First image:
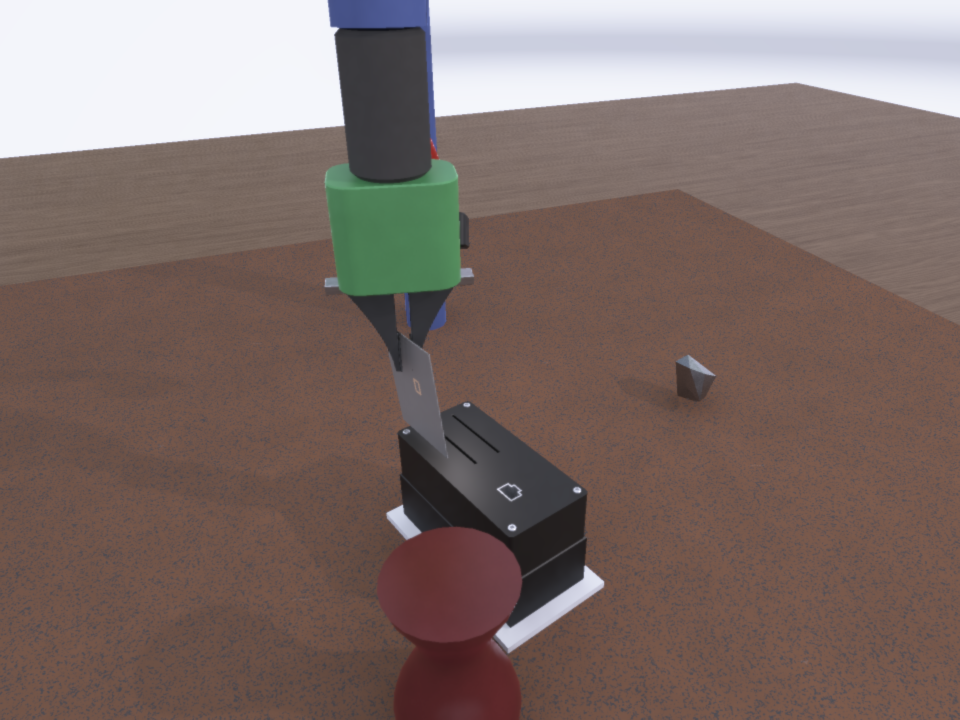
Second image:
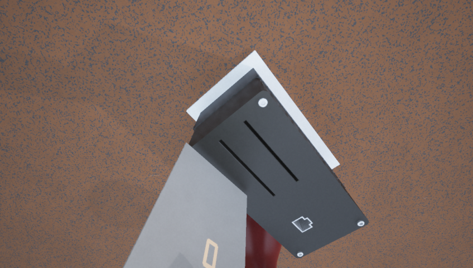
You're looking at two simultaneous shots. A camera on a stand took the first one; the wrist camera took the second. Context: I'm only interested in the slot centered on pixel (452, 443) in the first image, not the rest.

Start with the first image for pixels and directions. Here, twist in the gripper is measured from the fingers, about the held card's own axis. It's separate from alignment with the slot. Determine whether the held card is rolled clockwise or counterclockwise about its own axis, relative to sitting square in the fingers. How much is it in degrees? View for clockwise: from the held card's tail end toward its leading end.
29° counterclockwise
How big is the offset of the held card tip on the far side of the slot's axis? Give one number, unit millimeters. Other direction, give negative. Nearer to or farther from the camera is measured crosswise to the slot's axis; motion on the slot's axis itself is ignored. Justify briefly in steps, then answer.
The first image: leading end at (424, 438), slot at (452, 443)
The second image: leading end at (218, 171), slot at (248, 170)
Let g be the gap along the axis, d the offset away from the first image's camera, and s the offset to the right in the first image
s ≈ -18.6 mm
In the first image it looks 4.6 mm out along the axis: 0.79 g + 0.62 d + 0.02 s = 4.6
In the second image it looks -1.2 mm out along the axis: 0.58 g - 0.82 d - 0.04 s = -1.2
Solving: g = 2.9 mm, d = 4.4 mm
So: +4.4
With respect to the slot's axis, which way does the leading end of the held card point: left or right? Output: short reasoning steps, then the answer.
Leading end at (424, 438)
50 mm back along its center line: (413, 381)
If it were straight, that would be at (419, 376)
The difference has a component of 6.7 px left
At about 1.55 px/mm, that's 6.7 / 1.55 = 4.3 mm
Its tail end leans asin(4.3 / 50) = 5° that way, so its leading end points right
So: right
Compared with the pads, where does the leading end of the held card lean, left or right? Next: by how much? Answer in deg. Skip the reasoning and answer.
6° right
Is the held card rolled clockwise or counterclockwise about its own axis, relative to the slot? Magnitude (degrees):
1° counterclockwise
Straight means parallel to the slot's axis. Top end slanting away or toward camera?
toward
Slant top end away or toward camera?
away
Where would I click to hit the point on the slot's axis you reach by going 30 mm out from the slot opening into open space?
(450, 407)
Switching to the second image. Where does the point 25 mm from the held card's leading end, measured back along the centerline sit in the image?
(211, 203)
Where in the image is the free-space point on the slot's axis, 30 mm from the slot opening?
(252, 205)
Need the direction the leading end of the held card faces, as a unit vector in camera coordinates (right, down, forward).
[0.07, -0.51, 0.86]
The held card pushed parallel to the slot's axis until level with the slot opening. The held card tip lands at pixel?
(218, 168)
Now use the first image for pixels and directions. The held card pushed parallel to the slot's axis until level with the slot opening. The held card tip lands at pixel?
(425, 441)
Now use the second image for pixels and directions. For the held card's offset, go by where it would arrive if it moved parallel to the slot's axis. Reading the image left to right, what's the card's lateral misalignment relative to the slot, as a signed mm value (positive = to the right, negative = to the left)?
-19.1 mm
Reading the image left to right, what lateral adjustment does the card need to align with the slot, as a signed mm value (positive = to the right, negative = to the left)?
+19.1 mm
